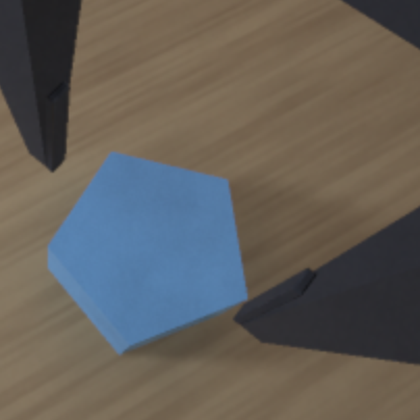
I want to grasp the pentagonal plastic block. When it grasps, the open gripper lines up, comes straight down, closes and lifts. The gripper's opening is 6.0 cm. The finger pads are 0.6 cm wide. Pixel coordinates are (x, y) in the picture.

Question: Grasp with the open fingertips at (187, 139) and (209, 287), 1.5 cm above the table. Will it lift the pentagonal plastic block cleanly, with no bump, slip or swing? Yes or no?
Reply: No
